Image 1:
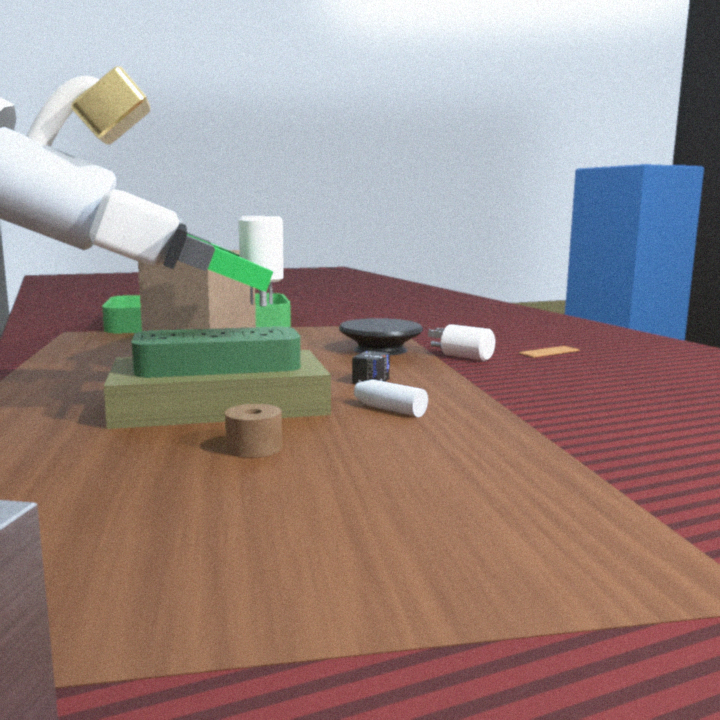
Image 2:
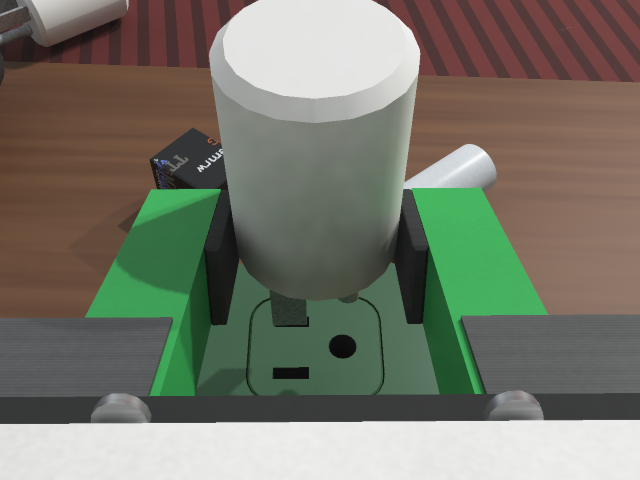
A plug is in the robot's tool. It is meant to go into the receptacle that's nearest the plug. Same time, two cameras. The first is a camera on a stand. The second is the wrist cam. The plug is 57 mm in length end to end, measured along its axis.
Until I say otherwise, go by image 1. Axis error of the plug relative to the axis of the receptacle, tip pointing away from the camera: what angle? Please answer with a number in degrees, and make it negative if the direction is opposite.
0
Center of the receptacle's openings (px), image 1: x=262, y=333
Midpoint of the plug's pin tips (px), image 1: x=262, y=305
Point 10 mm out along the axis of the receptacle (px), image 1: x=262, y=318
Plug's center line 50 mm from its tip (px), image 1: x=260, y=228
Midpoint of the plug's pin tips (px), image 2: x=317, y=294
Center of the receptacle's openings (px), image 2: x=315, y=346
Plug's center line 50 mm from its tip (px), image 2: x=315, y=85
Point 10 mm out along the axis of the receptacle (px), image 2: x=314, y=321
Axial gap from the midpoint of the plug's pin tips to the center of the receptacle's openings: 19.1 mm
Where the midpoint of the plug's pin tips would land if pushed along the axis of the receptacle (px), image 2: x=317, y=346
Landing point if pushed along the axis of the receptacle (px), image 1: x=262, y=333
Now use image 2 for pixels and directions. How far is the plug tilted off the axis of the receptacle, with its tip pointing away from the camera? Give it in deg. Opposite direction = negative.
0
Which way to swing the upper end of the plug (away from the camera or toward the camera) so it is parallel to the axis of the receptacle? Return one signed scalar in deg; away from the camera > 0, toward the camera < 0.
0
